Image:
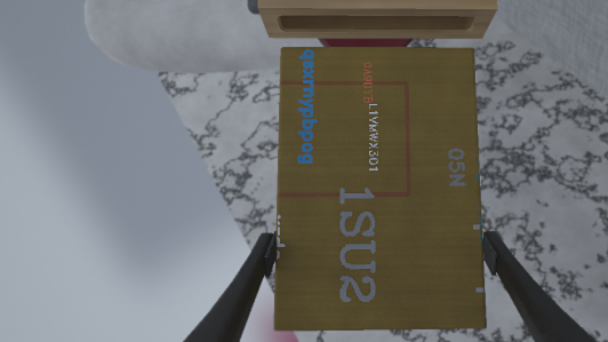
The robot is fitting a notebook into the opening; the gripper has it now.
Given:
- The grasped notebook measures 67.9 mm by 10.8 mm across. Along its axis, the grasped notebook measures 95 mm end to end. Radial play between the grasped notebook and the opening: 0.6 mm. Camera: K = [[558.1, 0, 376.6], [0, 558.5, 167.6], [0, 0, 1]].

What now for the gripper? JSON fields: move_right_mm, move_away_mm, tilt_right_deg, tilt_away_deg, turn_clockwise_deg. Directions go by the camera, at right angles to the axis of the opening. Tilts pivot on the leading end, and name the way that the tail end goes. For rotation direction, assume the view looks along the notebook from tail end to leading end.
{"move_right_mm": 0.0, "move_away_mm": 0.0, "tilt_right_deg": 0, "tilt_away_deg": 0, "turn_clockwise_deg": 0}
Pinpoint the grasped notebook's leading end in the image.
[377, 52]
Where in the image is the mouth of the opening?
[377, 24]
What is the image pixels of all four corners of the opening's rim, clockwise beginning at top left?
[278, 16], [475, 17], [469, 31], [283, 31]
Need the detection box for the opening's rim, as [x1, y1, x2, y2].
[278, 16, 475, 31]
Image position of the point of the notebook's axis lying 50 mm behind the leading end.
[378, 191]
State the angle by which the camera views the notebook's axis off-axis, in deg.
68 degrees
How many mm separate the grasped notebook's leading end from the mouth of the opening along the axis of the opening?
11 mm
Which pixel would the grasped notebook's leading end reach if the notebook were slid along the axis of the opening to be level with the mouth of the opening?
[377, 24]
